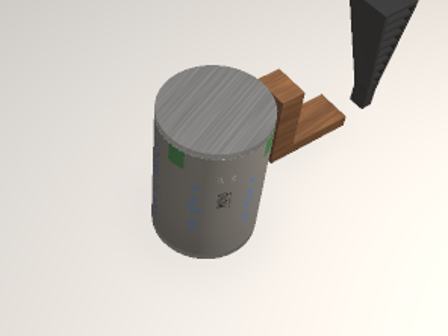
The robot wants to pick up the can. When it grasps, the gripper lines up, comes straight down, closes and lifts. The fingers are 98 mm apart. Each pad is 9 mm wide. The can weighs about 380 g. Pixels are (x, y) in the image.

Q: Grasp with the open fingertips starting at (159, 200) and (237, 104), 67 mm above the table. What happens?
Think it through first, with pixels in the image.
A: Way in: clear.
The fingers overlap it by 43 mm from their tips.
Width at the pads: 72 mm
Once gripped, the pads press on it about 5° from head-on.
Weight: about 380 g
Center of mass: (209, 166), 7 mm horizontally from the middle of where it's gripped
The pads can hold that.
Answer: It's held firmly, and lifts cleanly.
